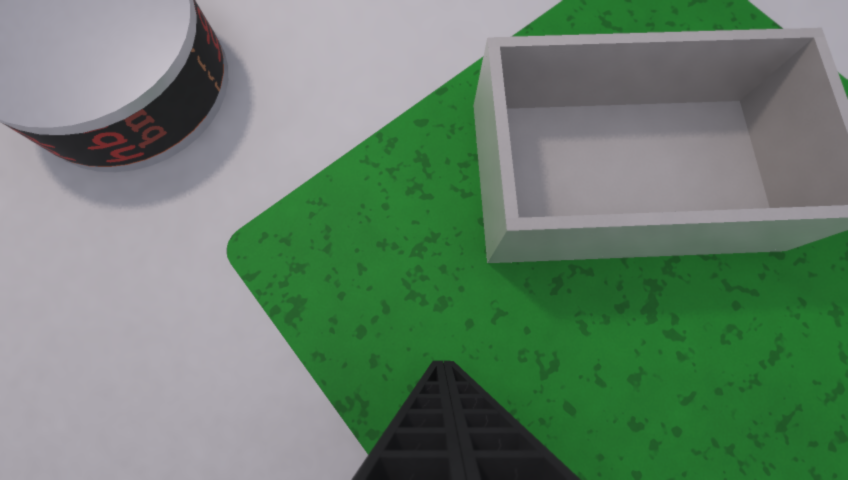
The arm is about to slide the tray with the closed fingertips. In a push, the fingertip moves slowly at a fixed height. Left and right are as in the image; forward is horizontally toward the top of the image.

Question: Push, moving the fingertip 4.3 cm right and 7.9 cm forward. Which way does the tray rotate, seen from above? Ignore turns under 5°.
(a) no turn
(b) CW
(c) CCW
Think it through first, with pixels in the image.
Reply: The push goes from (442, 368) to (546, 164).
In the image, it goes mostly up.
The center of mass is at (639, 157). Projected to the push's height, it's at (629, 167).
The push's line passes left of the center of mass.
Pushing up, left of the center of mass, turns it clockwise.
Answer: b

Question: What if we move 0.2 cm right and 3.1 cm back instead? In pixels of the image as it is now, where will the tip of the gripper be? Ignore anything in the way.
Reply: (450, 466)

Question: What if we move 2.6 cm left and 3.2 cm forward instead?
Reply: (372, 279)
